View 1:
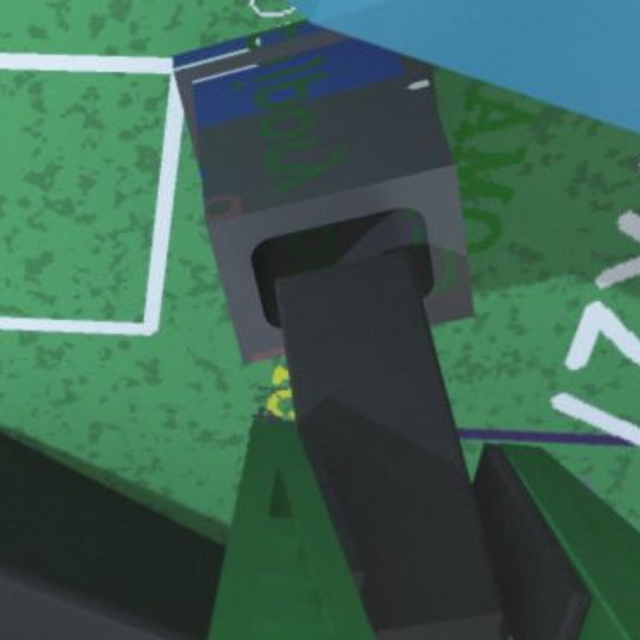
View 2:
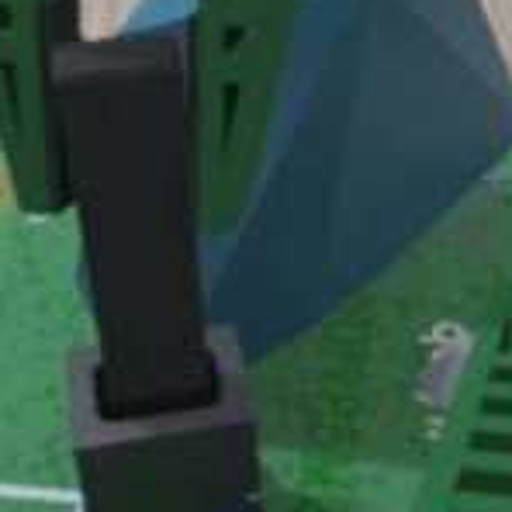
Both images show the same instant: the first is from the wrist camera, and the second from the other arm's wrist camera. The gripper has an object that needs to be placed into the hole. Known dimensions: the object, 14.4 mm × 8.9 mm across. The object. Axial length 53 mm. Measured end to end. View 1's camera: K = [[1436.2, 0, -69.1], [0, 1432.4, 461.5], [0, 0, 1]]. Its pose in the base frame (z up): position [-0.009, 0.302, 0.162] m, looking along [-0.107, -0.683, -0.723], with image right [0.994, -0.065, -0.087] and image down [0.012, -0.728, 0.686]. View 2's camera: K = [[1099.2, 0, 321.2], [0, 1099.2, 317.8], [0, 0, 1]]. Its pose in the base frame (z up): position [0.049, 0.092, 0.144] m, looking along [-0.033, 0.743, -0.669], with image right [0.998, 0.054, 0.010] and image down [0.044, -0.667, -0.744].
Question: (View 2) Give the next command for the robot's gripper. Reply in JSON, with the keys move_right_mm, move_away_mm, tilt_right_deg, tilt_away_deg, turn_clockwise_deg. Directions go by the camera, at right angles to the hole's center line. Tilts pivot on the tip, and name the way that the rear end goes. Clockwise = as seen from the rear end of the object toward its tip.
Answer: {"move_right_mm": 0.0, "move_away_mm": 1.2, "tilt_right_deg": 0, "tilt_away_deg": 0, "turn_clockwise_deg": 0}
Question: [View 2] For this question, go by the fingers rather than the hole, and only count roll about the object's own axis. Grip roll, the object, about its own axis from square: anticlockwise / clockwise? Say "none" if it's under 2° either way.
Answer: Anticlockwise
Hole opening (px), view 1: (342, 271)
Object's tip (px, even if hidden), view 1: (346, 292)
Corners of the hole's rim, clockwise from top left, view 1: (246, 243), (422, 202), (437, 298), (268, 334)
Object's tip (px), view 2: (156, 377)
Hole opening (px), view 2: (157, 383)
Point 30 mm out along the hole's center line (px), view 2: (136, 221)
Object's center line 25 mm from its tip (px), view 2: (139, 243)
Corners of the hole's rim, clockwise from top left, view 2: (90, 362), (213, 344), (227, 405), (97, 425)
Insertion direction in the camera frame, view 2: [-0.01, 0.74, 0.67]
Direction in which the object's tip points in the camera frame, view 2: [-0.01, 0.74, 0.67]
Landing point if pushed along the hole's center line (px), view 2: (158, 389)
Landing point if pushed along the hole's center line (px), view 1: (343, 279)
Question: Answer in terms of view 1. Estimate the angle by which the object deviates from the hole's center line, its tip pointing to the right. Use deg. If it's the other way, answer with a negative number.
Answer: 0
